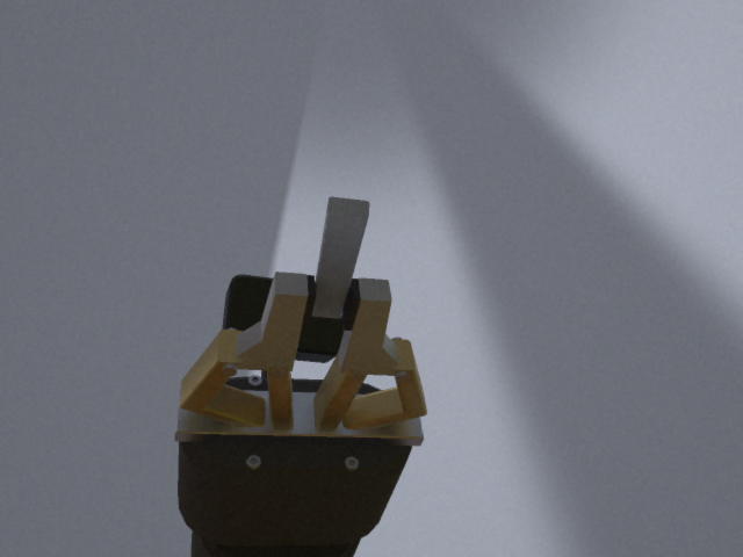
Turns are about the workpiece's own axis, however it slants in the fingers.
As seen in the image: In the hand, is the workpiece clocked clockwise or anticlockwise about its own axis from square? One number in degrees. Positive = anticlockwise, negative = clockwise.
-4
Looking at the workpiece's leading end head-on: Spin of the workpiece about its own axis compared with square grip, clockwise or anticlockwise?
clockwise
